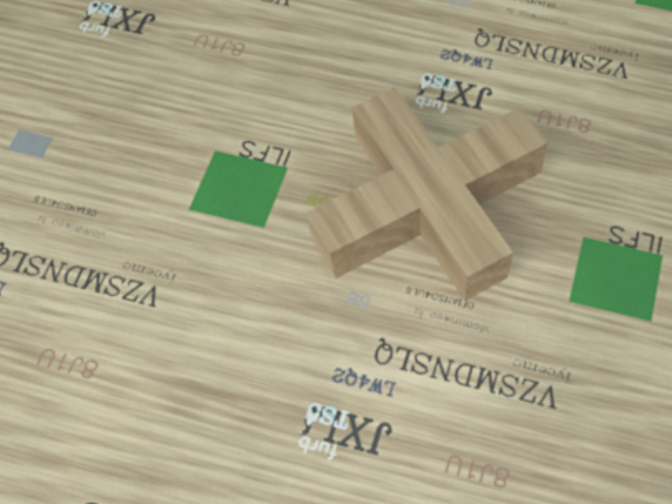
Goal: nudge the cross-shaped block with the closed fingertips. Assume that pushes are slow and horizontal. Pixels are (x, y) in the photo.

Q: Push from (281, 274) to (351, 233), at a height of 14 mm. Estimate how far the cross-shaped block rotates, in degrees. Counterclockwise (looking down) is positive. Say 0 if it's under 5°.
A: 0
